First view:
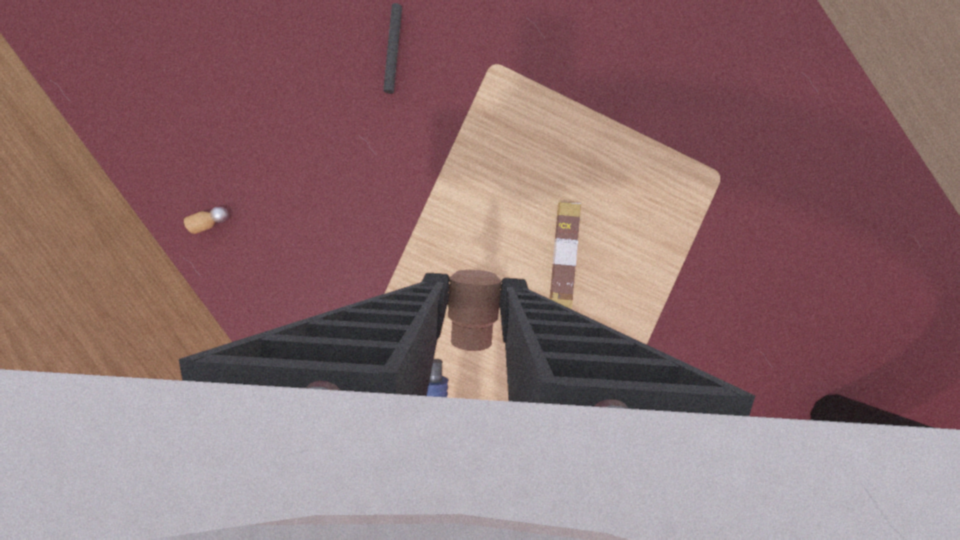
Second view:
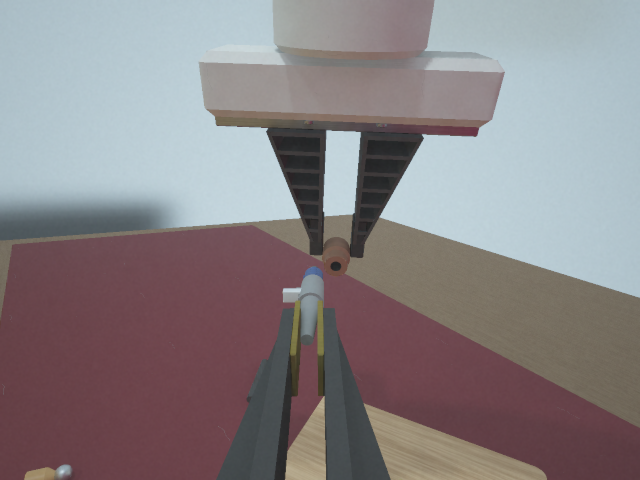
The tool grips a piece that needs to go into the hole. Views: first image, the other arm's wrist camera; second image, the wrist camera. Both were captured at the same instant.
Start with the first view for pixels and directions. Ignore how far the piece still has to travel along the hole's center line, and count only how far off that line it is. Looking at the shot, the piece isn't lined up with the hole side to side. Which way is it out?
Left
